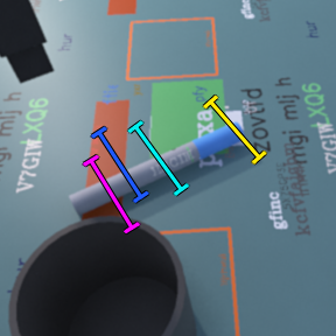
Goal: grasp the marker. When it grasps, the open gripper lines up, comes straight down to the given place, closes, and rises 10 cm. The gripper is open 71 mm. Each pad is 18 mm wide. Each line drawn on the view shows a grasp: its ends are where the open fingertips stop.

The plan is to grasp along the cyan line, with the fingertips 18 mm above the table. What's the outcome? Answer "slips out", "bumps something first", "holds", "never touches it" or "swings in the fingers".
never touches it
